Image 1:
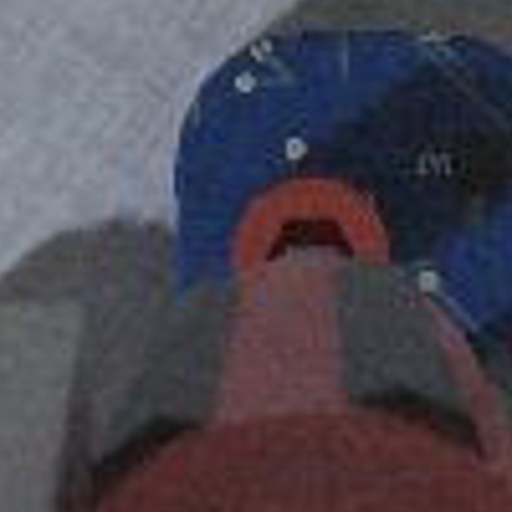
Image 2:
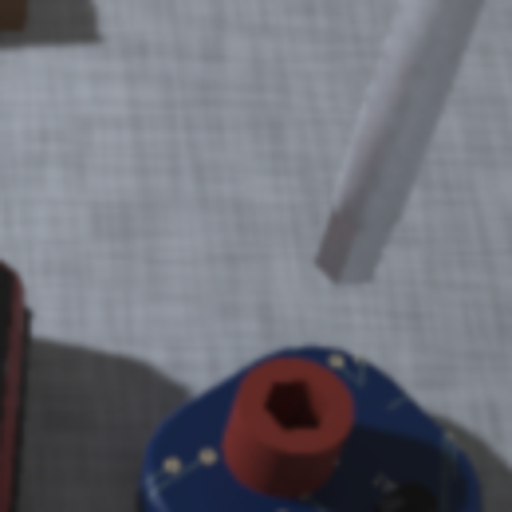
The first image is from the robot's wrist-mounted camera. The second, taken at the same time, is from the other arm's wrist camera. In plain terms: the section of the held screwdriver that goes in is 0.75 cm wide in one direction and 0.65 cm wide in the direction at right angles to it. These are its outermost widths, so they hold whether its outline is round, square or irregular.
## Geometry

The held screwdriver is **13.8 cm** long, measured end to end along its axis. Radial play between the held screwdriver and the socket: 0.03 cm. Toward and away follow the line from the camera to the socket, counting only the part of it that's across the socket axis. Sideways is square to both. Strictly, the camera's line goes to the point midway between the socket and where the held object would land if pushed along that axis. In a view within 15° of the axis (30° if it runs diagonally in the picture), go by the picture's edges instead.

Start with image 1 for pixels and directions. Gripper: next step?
It's lined up and straight, so guide it straight in.
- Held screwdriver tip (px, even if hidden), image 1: (312, 287)
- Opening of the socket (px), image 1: (311, 256)
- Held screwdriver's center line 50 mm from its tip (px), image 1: (312, 368)
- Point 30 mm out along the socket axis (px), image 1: (311, 290)
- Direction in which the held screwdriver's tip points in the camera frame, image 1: [0.03, 0.04, 1.00]
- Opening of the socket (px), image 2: (295, 405)
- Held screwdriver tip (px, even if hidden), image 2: (346, 264)
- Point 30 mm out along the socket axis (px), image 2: (352, 246)
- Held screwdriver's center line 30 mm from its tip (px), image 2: (418, 66)
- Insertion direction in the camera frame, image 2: [-0.03, 0.50, 0.87]
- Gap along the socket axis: 27.1 mm
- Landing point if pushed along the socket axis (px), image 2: (295, 405)
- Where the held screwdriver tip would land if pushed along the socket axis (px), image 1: (311, 257)
